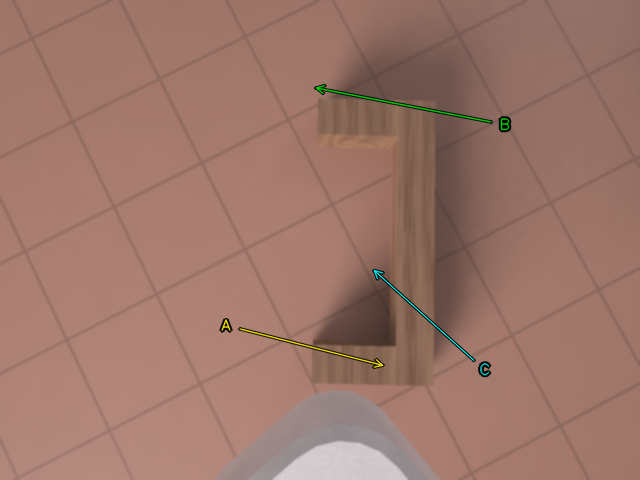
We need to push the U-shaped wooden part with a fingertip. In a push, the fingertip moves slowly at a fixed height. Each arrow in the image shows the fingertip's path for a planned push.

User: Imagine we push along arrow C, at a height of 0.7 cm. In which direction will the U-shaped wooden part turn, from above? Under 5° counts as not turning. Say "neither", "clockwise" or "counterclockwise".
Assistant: clockwise
